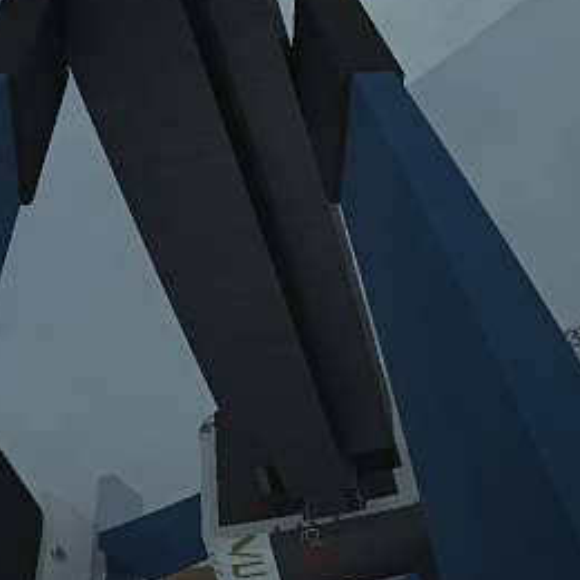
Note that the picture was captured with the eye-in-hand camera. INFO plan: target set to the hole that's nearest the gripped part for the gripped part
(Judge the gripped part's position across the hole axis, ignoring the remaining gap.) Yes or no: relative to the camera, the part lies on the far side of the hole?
No
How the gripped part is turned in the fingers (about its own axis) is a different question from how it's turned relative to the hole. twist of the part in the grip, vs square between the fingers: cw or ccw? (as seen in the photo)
cw
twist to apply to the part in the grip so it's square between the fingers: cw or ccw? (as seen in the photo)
ccw
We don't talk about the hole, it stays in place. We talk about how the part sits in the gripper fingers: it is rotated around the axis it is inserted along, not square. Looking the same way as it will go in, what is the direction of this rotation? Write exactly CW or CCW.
CW
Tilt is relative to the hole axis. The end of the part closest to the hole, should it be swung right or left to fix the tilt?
It should be swung left.
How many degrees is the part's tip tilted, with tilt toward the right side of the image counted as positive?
6°
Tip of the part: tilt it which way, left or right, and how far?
6° to the left
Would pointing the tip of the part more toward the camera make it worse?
No
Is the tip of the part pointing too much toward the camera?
No
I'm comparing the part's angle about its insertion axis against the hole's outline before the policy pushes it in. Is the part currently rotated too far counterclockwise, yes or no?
No.
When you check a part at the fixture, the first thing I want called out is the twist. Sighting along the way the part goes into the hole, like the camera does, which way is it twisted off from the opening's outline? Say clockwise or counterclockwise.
clockwise
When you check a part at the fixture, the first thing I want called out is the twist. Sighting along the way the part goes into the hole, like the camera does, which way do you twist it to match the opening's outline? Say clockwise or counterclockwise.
counterclockwise
